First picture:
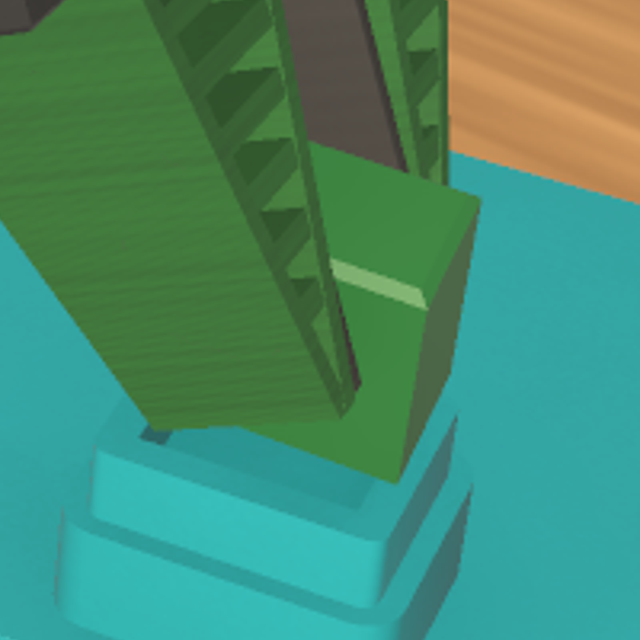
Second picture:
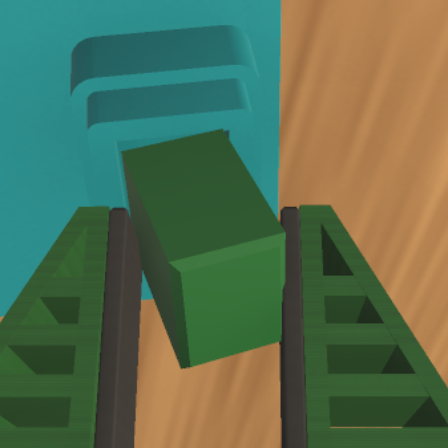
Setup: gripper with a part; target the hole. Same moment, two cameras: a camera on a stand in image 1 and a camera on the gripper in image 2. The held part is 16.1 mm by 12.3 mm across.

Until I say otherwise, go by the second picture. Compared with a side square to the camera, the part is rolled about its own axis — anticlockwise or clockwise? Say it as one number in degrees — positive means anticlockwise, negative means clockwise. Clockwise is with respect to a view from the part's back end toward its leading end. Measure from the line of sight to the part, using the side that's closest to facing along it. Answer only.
-16

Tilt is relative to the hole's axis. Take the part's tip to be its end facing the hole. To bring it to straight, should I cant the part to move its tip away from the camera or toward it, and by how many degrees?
Tip toward the camera, 3°
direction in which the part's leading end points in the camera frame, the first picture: [0.06, 0.74, 0.67]
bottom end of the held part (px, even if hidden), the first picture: (323, 400)
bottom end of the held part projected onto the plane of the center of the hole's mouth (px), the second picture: (173, 171)
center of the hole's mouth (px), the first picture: (277, 424)
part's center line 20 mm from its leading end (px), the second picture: (227, 297)
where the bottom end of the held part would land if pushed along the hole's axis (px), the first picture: (318, 435)
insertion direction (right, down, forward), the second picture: [-0.13, -0.67, 0.73]
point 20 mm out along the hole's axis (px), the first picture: (304, 217)
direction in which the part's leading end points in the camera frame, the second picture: [-0.33, -0.60, 0.73]
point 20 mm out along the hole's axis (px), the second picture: (192, 306)
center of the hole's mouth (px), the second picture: (176, 190)
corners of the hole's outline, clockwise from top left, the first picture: (201, 342), (415, 409), (358, 510), (138, 438)

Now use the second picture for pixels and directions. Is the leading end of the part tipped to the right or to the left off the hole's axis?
left

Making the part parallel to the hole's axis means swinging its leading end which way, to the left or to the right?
right
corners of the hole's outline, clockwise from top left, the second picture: (114, 141), (229, 130), (232, 233), (129, 245)
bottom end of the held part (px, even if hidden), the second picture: (175, 189)

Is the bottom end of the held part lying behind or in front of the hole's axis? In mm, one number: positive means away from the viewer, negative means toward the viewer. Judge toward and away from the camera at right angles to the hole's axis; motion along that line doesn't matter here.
-3.3

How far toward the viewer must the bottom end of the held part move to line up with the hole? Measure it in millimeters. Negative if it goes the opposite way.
-3.3
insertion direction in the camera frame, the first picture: [0.01, 0.86, 0.51]
